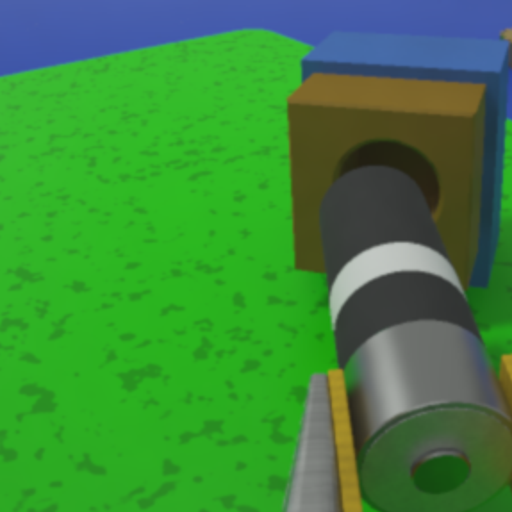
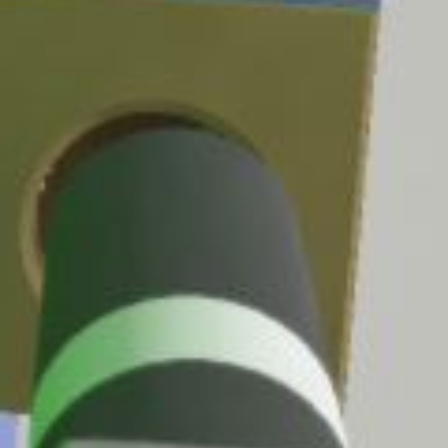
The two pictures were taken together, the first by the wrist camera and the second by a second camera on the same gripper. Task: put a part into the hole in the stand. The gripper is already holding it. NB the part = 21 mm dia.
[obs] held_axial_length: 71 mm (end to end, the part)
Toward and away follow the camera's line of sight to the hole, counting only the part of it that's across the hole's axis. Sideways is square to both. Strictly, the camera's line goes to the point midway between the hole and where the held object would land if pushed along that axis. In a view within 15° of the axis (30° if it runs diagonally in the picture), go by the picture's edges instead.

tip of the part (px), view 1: (372, 214)
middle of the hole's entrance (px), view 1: (387, 191)
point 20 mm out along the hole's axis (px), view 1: (363, 236)
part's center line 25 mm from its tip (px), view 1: (390, 280)
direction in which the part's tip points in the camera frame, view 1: [-0.06, -0.28, 0.96]
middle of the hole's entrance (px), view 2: (152, 231)
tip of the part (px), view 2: (171, 243)
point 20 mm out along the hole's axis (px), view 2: (161, 247)
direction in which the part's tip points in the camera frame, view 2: [0.04, -0.40, 0.91]
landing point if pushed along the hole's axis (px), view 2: (165, 234)
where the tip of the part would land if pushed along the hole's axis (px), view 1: (387, 186)
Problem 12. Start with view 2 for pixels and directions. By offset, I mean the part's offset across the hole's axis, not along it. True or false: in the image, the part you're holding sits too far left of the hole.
False
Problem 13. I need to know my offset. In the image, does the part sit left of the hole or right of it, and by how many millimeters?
Right of it, 1.2 mm
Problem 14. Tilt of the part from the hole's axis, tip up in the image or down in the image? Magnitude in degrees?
21° up
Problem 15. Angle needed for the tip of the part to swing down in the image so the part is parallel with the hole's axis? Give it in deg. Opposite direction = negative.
21
